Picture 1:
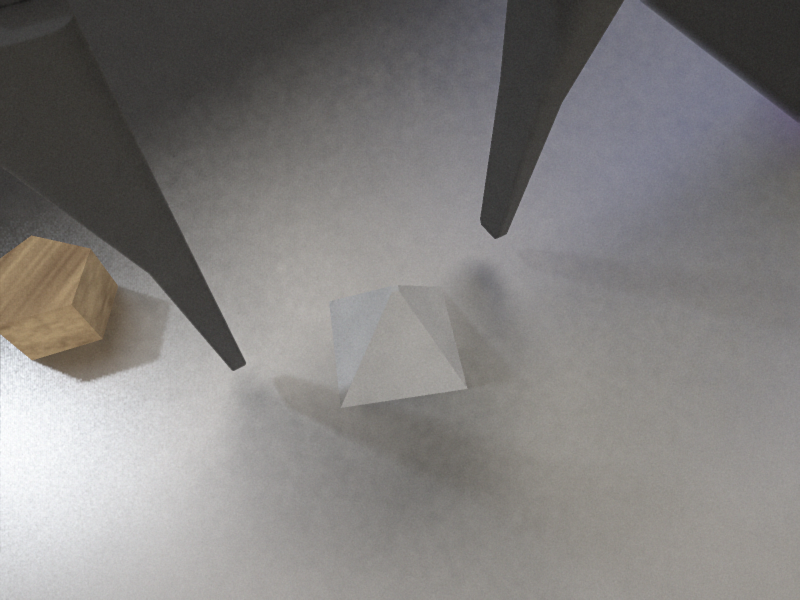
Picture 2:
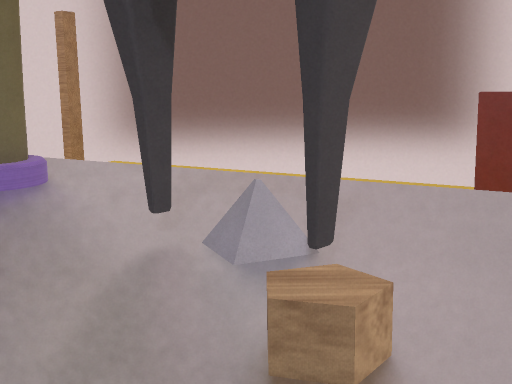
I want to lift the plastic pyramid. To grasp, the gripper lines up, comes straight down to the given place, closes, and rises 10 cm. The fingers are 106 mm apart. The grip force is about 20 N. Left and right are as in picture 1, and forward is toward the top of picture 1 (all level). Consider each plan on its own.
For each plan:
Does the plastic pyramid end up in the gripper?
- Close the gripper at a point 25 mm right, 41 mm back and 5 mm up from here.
No.
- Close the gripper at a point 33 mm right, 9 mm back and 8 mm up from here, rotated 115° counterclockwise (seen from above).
No.
